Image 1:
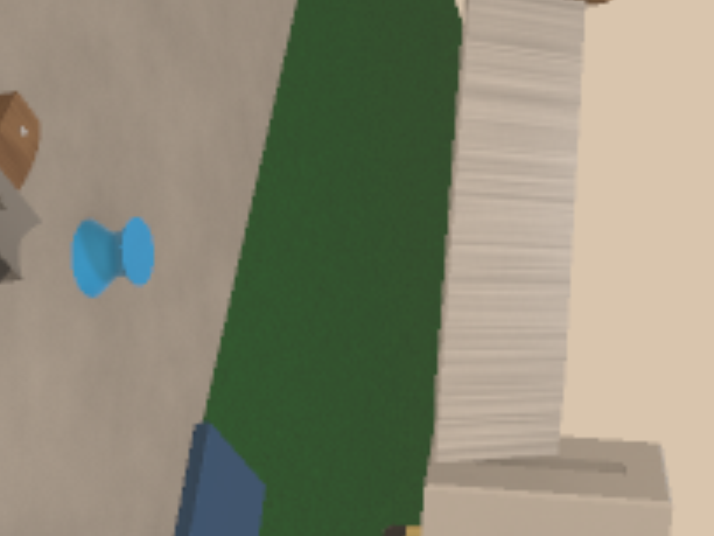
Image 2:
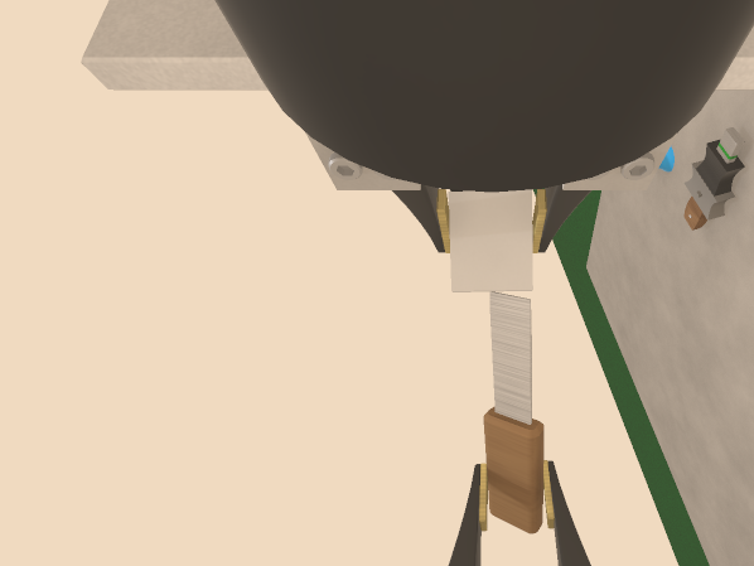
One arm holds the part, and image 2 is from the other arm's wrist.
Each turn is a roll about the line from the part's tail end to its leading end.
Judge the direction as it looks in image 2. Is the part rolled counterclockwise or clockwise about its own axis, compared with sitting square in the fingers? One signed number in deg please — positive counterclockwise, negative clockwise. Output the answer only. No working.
-31
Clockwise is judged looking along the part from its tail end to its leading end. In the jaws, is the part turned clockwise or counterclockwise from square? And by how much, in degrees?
Counterclockwise, 31°
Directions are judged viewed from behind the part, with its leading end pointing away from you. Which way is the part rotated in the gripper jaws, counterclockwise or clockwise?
Counterclockwise
